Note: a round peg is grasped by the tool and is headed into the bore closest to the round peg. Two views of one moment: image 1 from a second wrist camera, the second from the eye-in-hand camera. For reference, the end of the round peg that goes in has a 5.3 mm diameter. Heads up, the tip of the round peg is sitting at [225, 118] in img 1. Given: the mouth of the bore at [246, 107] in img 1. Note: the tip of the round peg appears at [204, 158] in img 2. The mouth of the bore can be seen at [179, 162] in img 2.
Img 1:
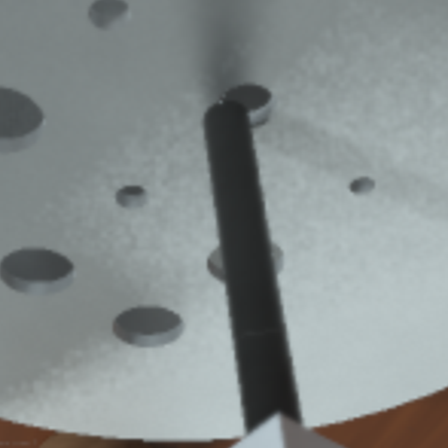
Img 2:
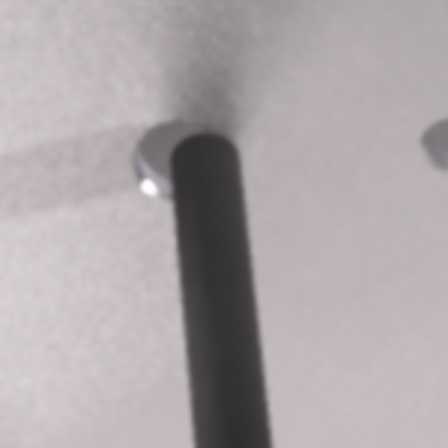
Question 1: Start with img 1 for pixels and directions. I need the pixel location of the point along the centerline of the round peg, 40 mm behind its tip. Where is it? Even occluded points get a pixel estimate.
[267, 386]
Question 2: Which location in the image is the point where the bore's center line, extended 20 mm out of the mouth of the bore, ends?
[254, 246]
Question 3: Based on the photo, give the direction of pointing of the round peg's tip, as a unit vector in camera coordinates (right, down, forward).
[-0.05, -0.80, 0.59]
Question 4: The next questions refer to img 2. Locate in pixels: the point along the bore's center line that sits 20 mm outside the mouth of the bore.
[177, 335]
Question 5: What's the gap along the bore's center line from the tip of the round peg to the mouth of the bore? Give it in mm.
1.9 mm
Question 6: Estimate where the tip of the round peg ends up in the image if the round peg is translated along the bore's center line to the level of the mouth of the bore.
[204, 143]
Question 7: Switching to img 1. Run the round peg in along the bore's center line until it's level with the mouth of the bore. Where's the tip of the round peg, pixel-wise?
[225, 105]
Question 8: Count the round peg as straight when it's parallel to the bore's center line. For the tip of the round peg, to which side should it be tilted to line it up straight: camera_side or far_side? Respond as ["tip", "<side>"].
["tip", "camera_side"]
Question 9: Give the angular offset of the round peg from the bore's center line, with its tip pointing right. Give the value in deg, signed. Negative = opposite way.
-4
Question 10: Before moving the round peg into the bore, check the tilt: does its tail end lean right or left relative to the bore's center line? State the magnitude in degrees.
Right, 4°
